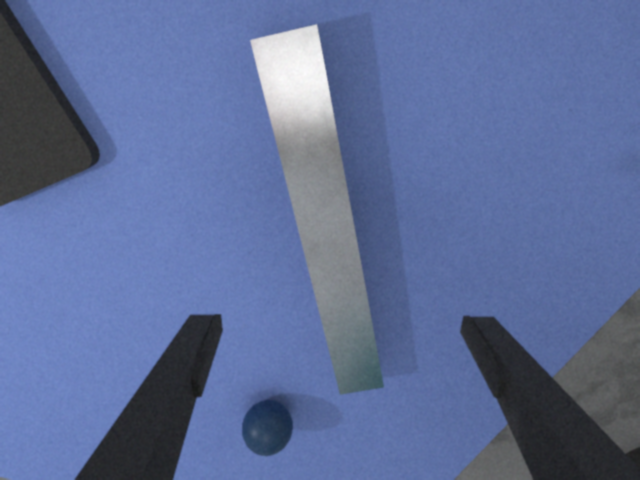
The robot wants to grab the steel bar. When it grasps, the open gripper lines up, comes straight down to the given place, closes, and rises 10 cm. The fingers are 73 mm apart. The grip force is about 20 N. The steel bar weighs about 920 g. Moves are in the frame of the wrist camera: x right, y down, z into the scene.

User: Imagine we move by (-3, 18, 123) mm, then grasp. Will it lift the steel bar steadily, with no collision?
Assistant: No.

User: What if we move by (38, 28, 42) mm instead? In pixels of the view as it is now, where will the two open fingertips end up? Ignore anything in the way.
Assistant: (340, 368) and (517, 369)

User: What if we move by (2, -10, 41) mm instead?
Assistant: (252, 276) and (431, 278)

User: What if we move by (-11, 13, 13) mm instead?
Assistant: (200, 351) and (416, 352)

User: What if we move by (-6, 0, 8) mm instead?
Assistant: (209, 316) and (433, 317)

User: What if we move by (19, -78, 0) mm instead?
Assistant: (286, 65) and (524, 70)

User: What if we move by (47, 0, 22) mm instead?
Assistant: (368, 309) and (568, 310)

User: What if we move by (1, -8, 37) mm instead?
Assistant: (246, 281) and (429, 283)
